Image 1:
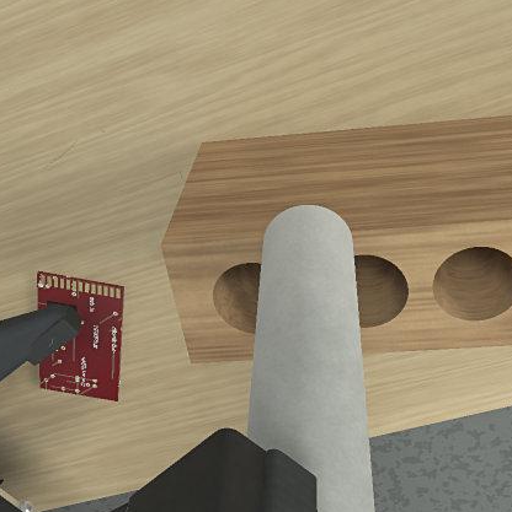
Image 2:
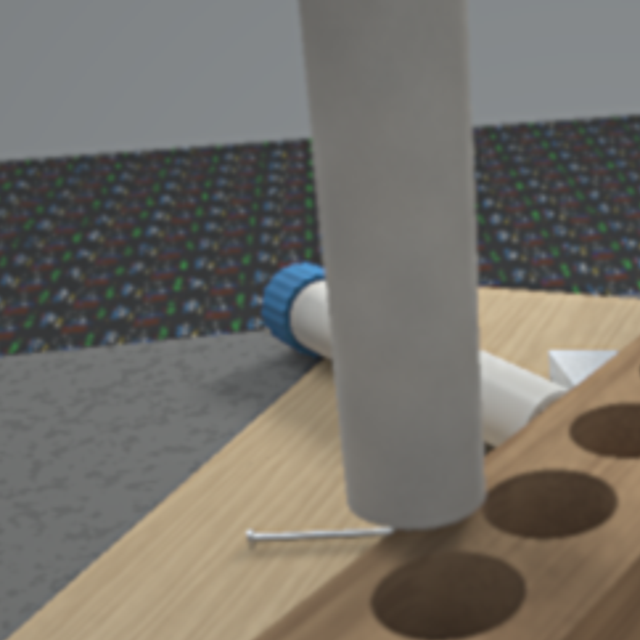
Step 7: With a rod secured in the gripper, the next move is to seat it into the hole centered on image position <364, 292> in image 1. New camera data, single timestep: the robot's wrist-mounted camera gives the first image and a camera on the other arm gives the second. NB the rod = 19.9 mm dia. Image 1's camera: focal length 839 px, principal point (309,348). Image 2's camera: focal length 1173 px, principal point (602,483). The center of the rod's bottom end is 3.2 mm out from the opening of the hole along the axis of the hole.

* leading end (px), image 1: (308,245)
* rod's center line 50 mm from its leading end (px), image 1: (307,390)
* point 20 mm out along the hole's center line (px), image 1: (363,343)
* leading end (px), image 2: (416,495)
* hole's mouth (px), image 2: (549,502)
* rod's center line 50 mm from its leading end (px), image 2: (393,141)
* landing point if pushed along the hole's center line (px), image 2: (418,514)
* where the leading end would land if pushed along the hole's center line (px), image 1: (308,237)

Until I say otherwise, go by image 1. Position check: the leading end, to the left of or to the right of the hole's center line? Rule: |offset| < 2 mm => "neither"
left

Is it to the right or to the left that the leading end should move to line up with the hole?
right

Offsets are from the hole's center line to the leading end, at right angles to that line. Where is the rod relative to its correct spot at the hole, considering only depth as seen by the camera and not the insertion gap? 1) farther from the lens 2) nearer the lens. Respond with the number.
2

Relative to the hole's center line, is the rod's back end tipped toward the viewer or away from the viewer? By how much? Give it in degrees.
0°

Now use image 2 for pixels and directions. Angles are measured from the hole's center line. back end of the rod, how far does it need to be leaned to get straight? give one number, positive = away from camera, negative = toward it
-2°

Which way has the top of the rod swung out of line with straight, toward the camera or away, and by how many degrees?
Away from the camera, 2°

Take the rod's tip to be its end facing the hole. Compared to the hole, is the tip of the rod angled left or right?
Left.

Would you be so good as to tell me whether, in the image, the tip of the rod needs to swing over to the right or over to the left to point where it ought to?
It needs to swing 2° over to the right.
